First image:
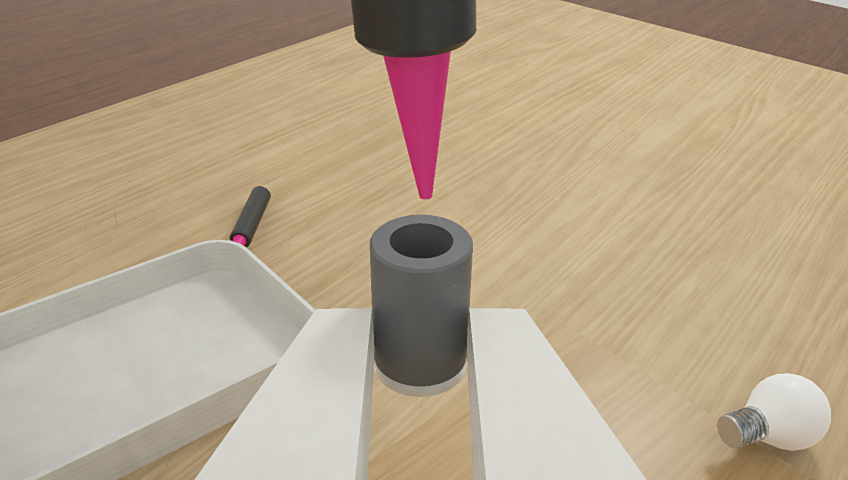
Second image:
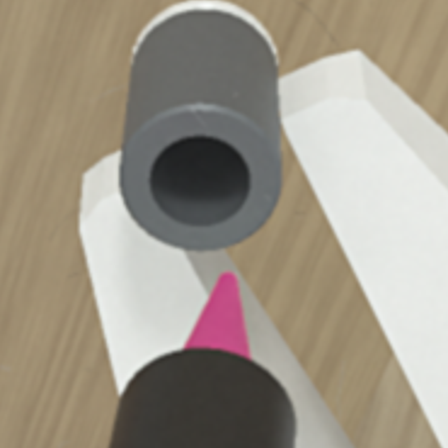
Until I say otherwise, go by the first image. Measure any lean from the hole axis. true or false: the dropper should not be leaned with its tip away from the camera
false

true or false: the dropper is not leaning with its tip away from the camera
true

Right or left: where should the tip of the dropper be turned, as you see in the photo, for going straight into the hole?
left

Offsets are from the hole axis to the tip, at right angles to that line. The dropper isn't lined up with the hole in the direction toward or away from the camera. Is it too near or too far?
Too near
